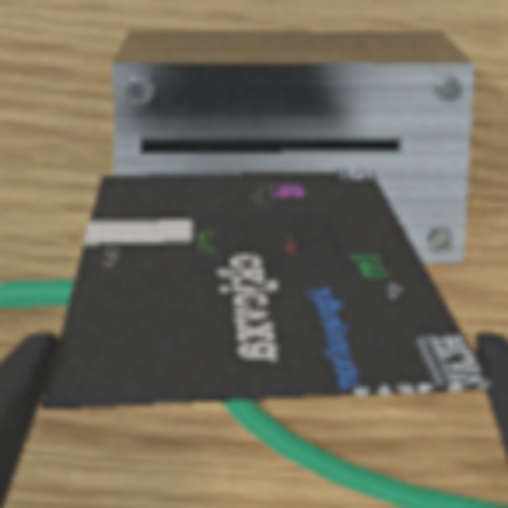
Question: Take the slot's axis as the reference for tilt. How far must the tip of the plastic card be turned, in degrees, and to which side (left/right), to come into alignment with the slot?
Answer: 2.4 degrees, right

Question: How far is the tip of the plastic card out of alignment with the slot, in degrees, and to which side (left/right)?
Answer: 2.4 degrees, left

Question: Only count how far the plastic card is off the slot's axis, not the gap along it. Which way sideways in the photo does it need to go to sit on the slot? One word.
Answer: right
